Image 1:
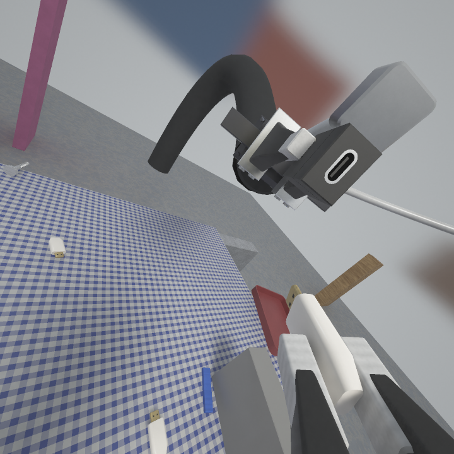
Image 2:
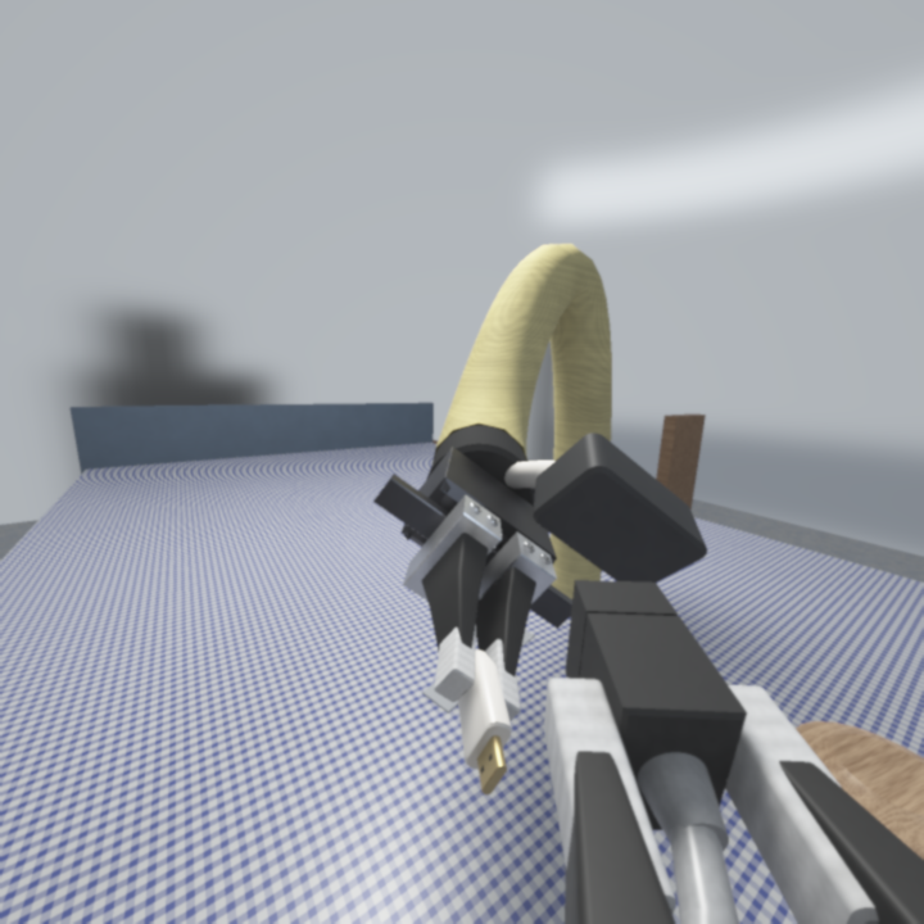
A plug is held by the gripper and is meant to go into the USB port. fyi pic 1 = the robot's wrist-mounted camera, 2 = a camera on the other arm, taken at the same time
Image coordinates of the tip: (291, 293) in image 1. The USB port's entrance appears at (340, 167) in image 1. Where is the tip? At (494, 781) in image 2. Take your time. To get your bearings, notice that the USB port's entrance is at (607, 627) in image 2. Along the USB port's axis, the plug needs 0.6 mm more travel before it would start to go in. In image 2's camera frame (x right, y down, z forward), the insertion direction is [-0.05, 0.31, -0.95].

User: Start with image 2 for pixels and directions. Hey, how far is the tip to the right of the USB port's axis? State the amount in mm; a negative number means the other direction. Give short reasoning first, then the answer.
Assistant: Tip at (494, 781), USB port at (607, 627)
Gap along the axis ≈ 0.6 mm
Pushed straight in, it lands at (494, 784)
Its miss has a component of 137.2 px left
Scale that way ≈ 5.41 px/mm
Offset = 137.2 / 5.41 = 25.4 mm
So: -25.4

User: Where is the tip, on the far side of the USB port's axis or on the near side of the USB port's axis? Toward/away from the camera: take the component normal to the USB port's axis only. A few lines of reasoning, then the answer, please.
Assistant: Image 2: tip at (494, 781), USB port at (607, 627)
Image 1: tip at (291, 293), USB port at (340, 167)
Let g be the gap along the axis, d the offset away from image 2's camera, and s the offset to the right in image 2
s ≈ -25.4 mm
In image 2 it looks -20.1 mm out along the axis: 0.68 g - 0.71 d - 0.18 s = -20.1
In image 1 it looks 42.5 mm across the axis (down is positive): 0.68 d - 0.73 s = 42.5
Solving: g = 0.5 mm, d = 35.2 mm
So: Far side

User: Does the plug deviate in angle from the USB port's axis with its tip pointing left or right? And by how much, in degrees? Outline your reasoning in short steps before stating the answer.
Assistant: Tip at (494, 781)
20 mm back along its center line: (479, 698)
If it were straight, that would be at (492, 696)
The difference has a component of 12.3 px left
At about 3.95 px/mm, that's 12.3 / 3.95 = 3.1 mm
Its tail end leans asin(3.1 / 20) = 9° that way, so its tip points right
So: Right, 9 degrees

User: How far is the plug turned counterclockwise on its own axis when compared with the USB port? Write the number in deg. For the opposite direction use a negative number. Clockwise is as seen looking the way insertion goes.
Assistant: 27

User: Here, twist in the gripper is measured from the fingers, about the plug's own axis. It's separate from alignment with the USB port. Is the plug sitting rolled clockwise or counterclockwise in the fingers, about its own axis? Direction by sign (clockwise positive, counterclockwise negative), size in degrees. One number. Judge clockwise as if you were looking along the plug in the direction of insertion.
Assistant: 10
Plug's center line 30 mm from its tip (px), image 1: (343, 396)
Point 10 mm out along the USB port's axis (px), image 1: (361, 168)
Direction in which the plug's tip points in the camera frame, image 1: [-0.06, -0.41, 0.91]
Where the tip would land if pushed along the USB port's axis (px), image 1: (291, 292)

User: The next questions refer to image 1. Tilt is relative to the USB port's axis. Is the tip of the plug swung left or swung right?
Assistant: It's swung left.

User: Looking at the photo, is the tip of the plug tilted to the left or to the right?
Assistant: To the left.

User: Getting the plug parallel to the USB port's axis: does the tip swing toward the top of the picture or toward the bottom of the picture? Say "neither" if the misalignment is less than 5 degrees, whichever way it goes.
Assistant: Down

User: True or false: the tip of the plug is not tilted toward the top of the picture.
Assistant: False
